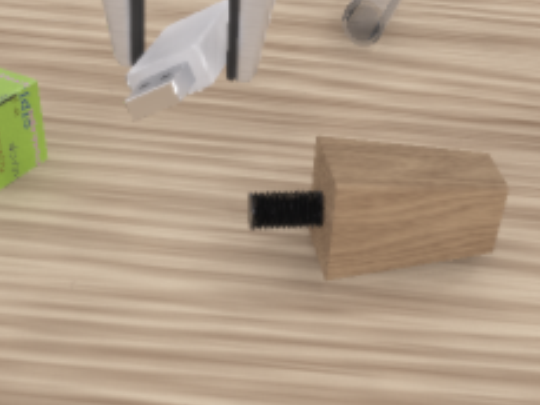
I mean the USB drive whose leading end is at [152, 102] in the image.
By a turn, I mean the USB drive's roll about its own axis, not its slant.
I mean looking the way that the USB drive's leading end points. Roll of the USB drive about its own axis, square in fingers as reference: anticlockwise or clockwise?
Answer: Clockwise
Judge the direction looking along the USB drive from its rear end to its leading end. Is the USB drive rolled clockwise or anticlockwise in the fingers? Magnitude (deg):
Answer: 28° clockwise
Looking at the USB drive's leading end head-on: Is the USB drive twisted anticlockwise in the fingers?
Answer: Yes
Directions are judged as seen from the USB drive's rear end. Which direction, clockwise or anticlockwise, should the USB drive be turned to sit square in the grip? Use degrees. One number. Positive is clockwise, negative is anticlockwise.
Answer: -28
